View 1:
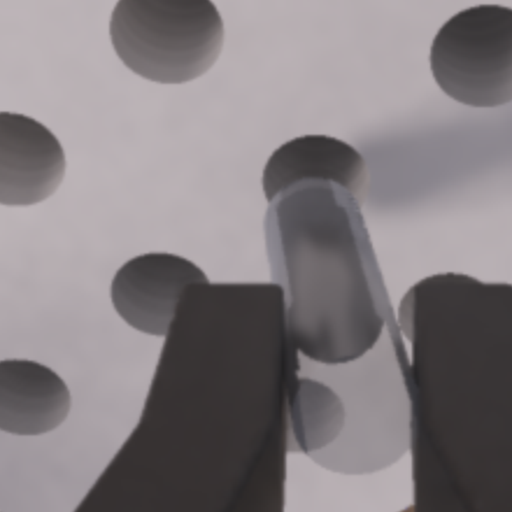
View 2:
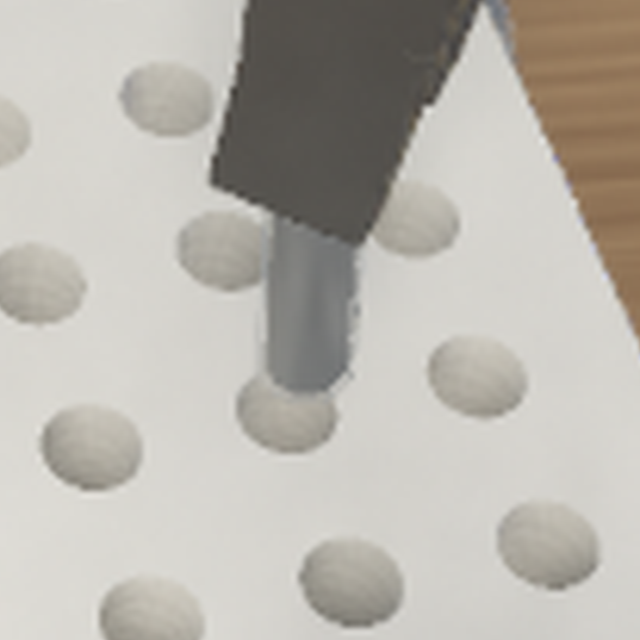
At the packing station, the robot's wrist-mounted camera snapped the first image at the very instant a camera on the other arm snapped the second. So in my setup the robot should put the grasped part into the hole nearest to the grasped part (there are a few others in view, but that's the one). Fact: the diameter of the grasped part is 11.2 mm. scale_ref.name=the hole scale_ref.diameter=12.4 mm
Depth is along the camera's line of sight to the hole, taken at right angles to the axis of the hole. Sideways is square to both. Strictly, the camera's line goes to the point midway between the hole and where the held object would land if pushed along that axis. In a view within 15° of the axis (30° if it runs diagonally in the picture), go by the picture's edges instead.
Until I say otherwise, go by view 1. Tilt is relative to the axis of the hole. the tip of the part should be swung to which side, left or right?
right

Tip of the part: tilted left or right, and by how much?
Left by 4.9°

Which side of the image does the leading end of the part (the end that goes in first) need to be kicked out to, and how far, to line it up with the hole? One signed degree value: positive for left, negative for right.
-4.9°

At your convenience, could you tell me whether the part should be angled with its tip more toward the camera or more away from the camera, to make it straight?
Toward

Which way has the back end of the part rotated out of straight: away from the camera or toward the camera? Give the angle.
Toward the camera, 14.2°

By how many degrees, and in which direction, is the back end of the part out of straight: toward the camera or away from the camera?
14.2°, toward the camera
